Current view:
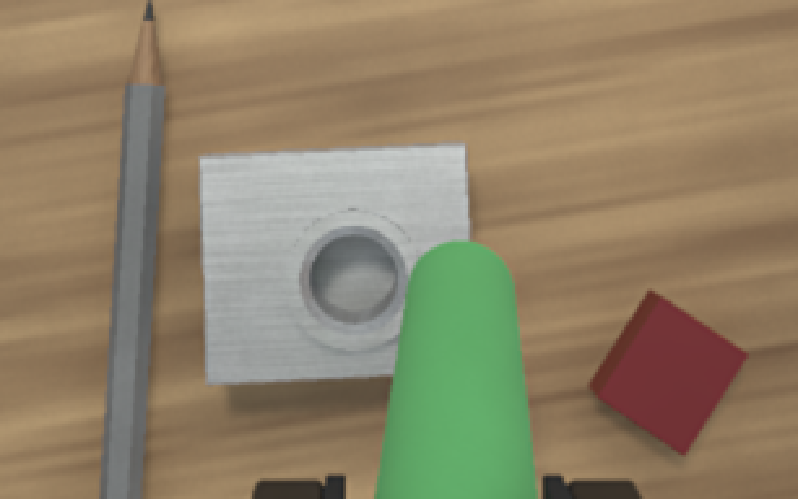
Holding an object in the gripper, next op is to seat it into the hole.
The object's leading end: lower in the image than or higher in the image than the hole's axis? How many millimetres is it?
3.4 mm higher

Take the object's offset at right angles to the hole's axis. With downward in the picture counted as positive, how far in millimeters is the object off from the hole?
-3.4 mm

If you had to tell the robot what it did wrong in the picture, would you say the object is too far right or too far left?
I'd say it's too far right.

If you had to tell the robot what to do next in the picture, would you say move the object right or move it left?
I'd say move it left.

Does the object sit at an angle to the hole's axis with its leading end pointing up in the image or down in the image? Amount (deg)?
10° up

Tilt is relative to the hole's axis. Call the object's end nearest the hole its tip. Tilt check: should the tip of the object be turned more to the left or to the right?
left
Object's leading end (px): (460, 292)
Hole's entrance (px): (353, 280)
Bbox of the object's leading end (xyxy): [407, 240, 514, 344]
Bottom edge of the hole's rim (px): (353, 325)
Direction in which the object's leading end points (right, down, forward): [0.08, -0.10, 0.99]

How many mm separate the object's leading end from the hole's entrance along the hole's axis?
Can't tell exactly when looking along the axis: about 25 to 48 mm. A look from the side would settle it.
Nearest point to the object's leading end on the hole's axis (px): (350, 316)
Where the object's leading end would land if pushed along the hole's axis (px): (443, 260)
